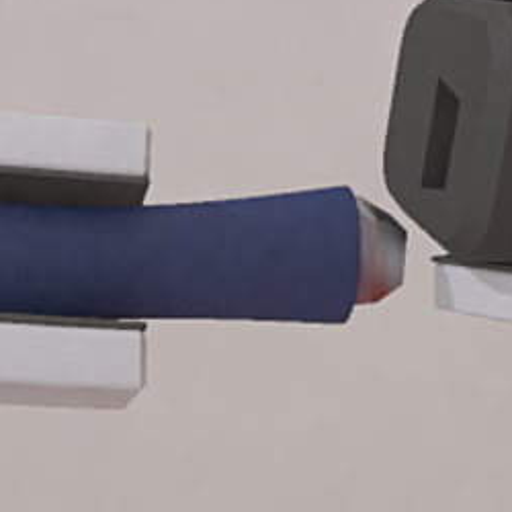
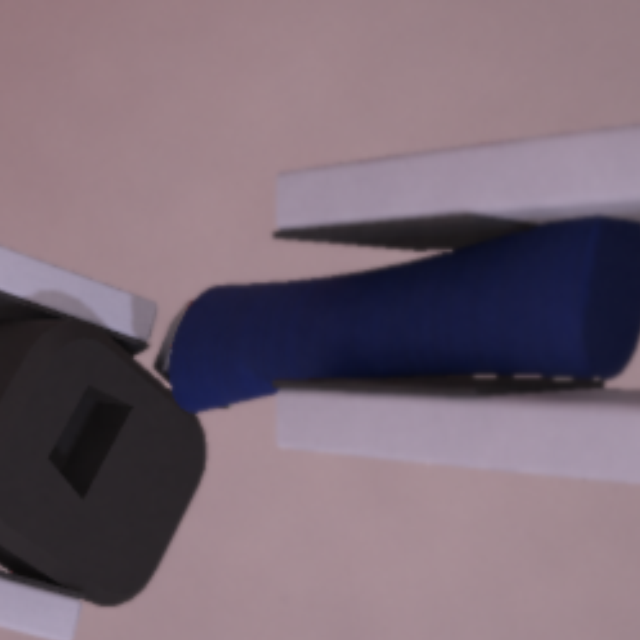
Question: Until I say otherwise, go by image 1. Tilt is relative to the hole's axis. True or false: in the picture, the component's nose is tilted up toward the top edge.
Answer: True

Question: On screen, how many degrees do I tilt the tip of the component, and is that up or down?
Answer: 5°, down

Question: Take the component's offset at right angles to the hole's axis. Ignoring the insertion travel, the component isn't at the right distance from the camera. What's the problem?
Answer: It's too far from the camera.

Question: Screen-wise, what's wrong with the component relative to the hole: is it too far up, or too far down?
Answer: It's too far down on the screen.

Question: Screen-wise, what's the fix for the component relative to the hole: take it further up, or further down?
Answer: Take it further up on the screen.

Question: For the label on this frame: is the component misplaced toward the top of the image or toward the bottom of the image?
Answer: Bottom

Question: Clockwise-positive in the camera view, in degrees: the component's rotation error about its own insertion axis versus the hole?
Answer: -5°

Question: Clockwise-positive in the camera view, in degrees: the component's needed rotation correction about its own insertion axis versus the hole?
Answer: 5°

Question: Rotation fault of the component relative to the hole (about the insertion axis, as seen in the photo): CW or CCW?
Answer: CCW

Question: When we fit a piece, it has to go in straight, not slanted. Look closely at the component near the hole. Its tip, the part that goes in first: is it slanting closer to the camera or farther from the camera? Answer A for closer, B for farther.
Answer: B

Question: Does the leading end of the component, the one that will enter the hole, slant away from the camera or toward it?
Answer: away

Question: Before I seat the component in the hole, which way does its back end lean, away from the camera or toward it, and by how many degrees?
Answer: Toward the camera, by 7 degrees.
